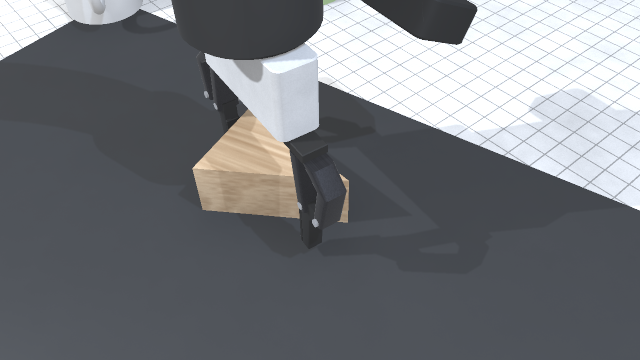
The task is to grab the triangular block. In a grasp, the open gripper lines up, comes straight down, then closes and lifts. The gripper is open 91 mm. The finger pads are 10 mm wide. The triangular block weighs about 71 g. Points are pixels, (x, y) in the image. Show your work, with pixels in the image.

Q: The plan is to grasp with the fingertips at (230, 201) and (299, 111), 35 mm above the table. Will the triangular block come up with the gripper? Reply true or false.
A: Way in: clear.
The fingers overlap it by 4 mm from their tips.
Width at the pads: 46 mm
Once gripped, the pads press on it about 20° from head-on.
Weight: about 71 g
Center of mass: (265, 171), 1 mm horizontally from the middle of where it's gripped
The pads can hold that.
Answer: true
